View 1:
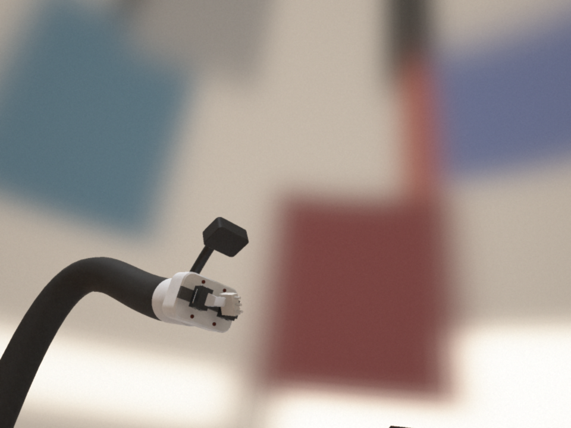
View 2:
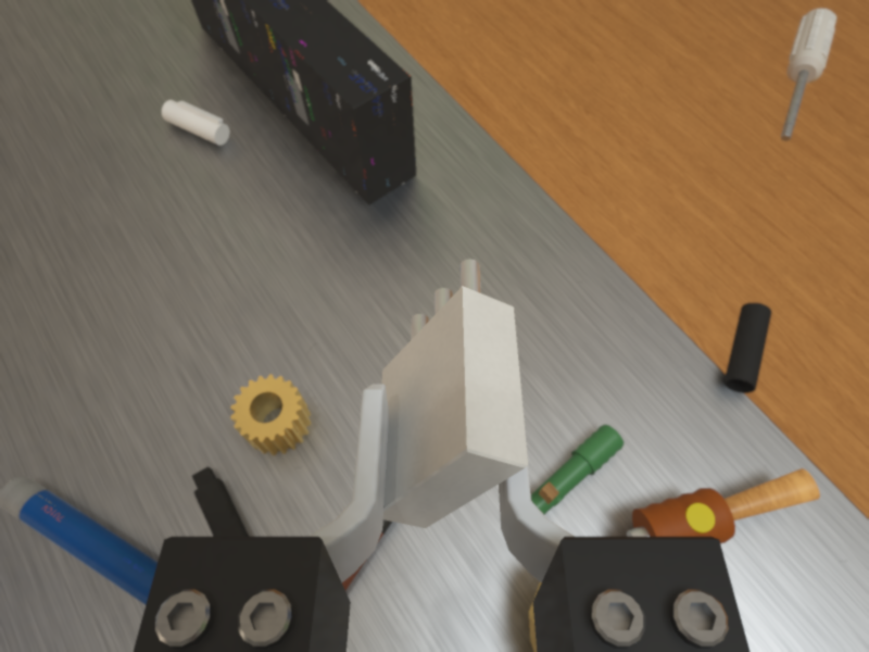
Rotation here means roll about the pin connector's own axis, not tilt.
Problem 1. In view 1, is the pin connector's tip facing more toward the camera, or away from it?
Toward

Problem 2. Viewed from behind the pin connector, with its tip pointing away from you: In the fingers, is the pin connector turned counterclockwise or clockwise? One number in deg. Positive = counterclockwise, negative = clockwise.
-31

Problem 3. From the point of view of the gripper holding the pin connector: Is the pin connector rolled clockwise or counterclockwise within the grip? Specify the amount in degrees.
Clockwise, 31°

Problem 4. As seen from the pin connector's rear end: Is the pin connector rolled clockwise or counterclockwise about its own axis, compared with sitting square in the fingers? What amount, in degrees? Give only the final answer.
Clockwise, 31°
